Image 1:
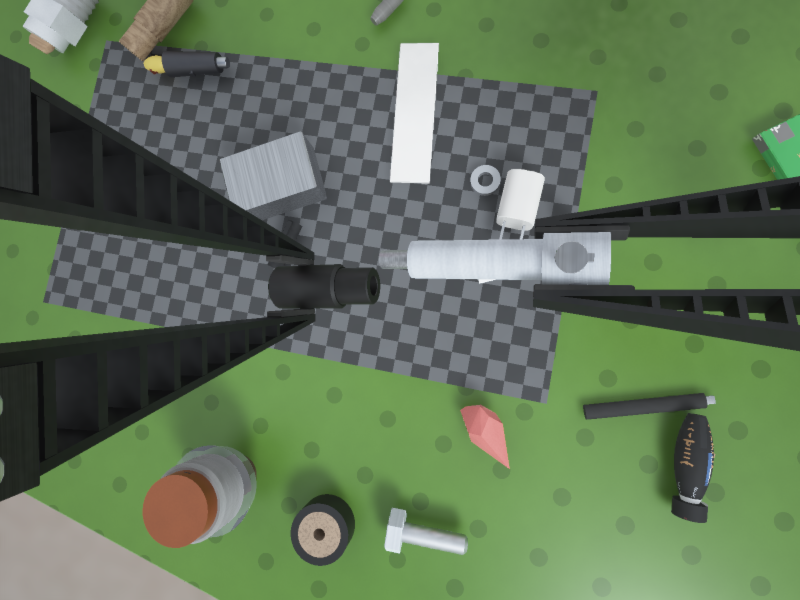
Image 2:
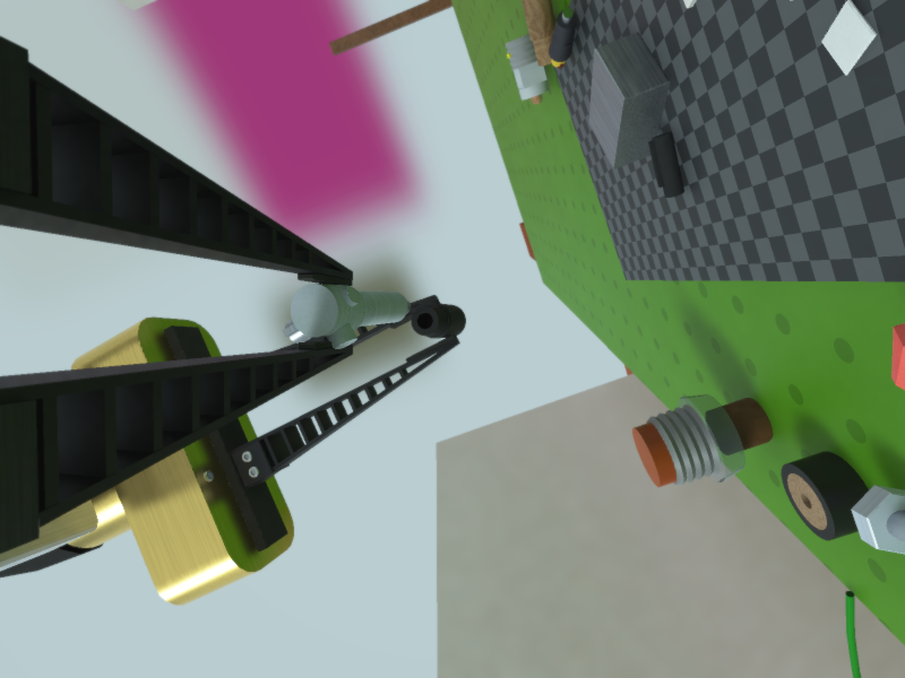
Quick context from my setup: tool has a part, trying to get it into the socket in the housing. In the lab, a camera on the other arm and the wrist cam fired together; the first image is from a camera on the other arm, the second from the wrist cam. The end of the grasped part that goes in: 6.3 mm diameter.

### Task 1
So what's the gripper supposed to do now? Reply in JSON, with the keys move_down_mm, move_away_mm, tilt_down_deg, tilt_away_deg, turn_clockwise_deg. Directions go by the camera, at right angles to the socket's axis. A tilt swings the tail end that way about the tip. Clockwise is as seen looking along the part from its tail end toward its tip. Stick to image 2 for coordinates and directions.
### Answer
{"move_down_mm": 5.5, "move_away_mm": -7.7, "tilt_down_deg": -3, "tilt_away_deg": 0, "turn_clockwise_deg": 0}

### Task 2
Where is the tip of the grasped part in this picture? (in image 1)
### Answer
(382, 259)

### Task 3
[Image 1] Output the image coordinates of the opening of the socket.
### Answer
(373, 285)

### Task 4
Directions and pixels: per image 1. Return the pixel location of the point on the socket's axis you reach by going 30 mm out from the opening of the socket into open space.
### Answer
(459, 284)

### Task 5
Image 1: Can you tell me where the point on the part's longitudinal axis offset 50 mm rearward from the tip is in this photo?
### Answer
(538, 259)

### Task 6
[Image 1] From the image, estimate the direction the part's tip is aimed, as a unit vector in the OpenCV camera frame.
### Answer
[-0.94, -0.03, 0.35]

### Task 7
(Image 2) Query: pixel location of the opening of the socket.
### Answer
(424, 320)

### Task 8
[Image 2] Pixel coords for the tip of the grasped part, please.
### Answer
(403, 306)

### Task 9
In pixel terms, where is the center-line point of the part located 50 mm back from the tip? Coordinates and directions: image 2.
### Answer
(345, 309)

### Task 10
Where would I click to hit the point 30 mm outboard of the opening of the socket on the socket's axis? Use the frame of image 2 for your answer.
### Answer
(397, 320)

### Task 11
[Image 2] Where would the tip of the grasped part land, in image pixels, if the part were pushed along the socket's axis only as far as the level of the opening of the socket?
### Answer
(408, 306)

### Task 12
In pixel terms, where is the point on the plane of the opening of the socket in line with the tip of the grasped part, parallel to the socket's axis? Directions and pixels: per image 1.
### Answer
(369, 260)

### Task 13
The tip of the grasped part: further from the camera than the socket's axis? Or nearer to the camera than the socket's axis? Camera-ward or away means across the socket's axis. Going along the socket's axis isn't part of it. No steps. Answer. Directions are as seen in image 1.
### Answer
nearer

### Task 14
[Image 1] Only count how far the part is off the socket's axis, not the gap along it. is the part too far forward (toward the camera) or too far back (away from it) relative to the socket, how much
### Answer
too far forward, 3.6 mm
